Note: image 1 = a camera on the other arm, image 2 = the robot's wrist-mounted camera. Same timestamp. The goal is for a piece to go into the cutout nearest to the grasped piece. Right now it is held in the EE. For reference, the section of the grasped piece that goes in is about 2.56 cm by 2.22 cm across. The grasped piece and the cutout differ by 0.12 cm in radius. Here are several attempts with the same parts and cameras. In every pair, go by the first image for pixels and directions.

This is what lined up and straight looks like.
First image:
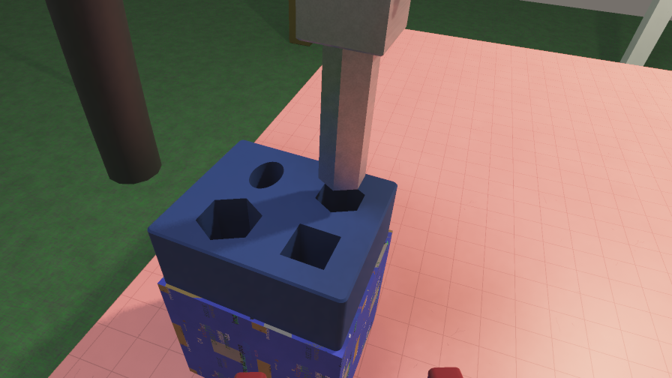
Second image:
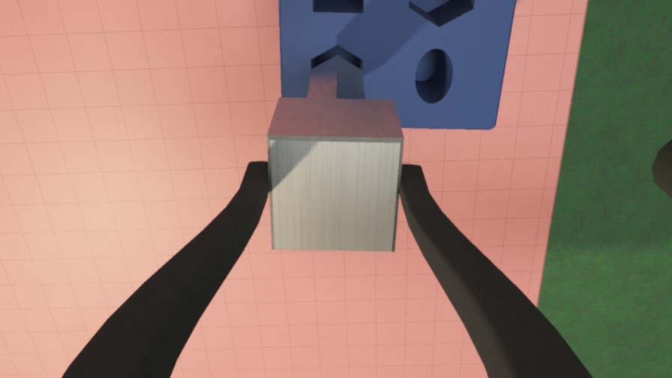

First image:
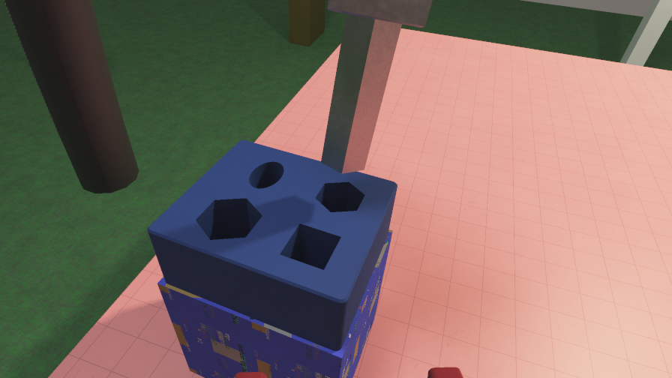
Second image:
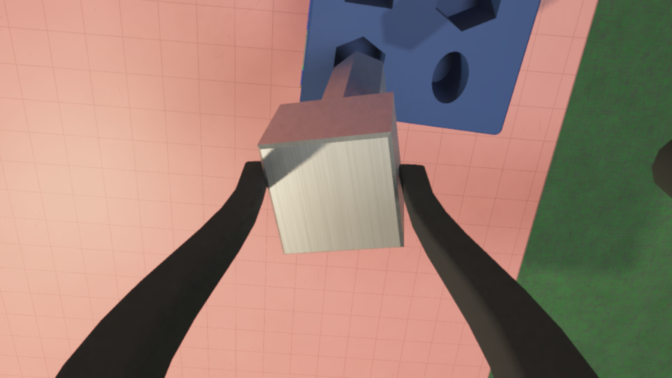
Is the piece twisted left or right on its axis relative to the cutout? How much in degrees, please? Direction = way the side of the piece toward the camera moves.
Right, 17°

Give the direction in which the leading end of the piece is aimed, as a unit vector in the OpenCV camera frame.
[-0.15, 0.75, 0.65]

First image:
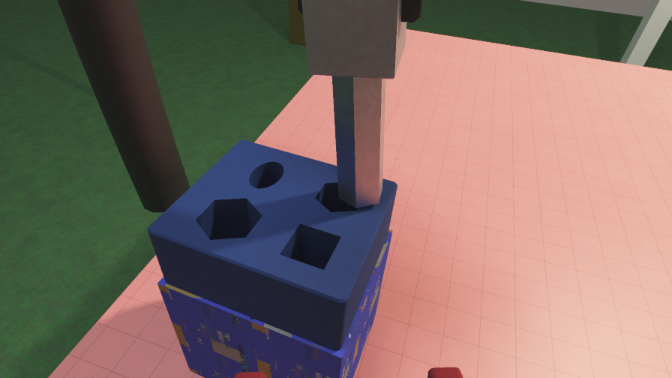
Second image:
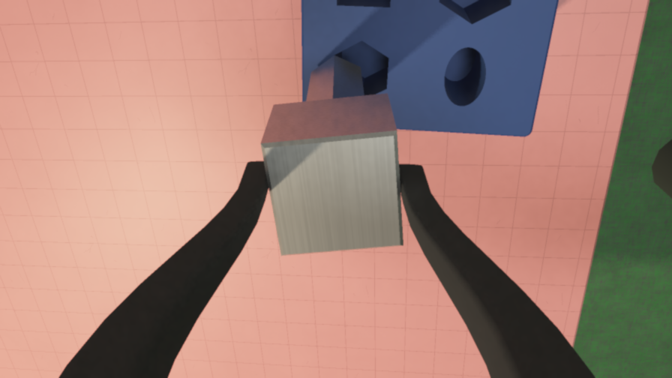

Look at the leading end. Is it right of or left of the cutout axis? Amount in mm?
Right, 11 mm

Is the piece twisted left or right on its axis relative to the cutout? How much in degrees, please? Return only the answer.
Right, 7°

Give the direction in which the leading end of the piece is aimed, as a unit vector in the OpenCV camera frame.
[0.06, 0.77, 0.63]

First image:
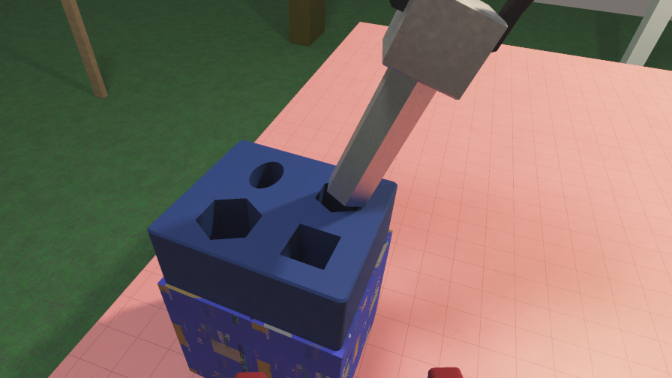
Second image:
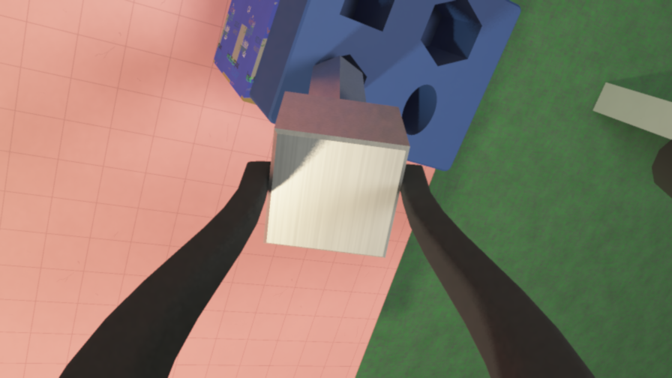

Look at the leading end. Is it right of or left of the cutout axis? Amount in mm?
Right, 3 mm

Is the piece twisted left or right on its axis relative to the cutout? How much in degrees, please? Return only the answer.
Right, 14°

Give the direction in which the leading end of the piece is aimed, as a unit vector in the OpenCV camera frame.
[-0.39, 0.73, 0.57]

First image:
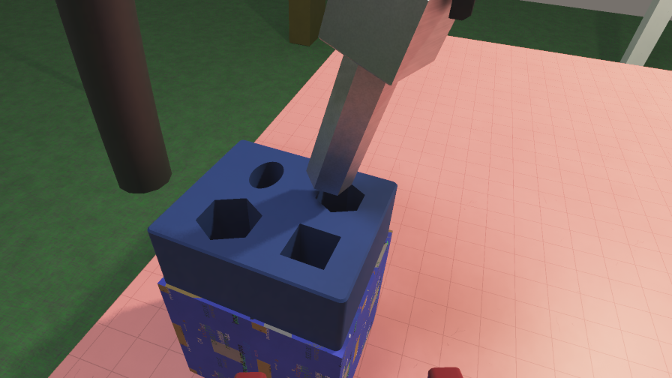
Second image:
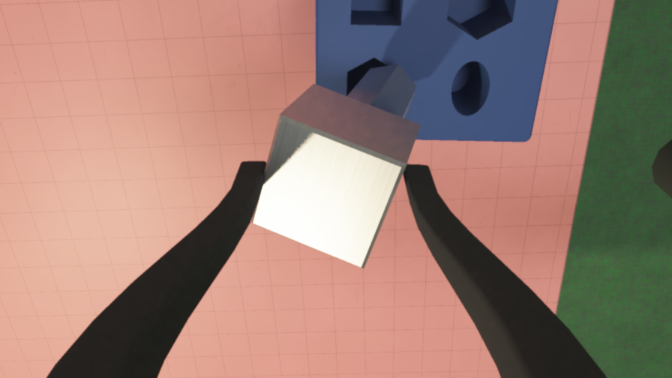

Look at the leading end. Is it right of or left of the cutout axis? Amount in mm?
Left, 7 mm

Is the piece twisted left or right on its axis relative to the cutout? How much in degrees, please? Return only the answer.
Left, 16°

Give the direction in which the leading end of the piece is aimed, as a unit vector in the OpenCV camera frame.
[-0.27, 0.65, 0.71]

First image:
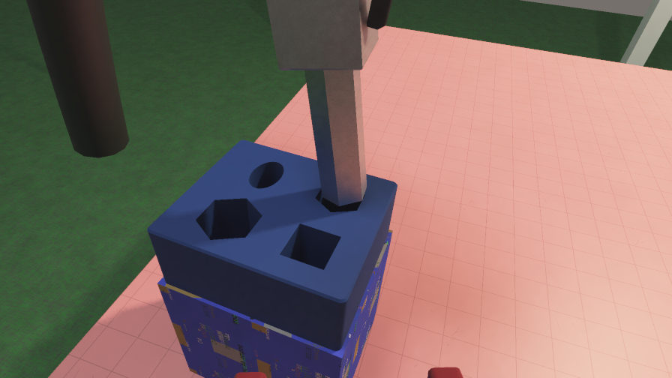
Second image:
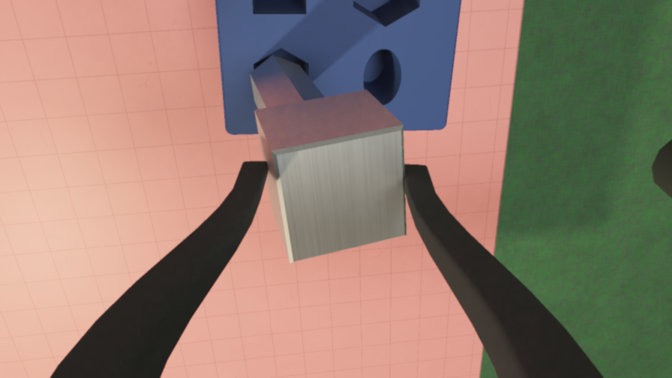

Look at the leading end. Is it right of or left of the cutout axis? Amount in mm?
Right, 2 mm

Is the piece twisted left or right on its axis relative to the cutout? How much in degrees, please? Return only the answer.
Right, 7°

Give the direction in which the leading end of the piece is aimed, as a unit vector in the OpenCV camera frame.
[0.10, 0.79, 0.60]
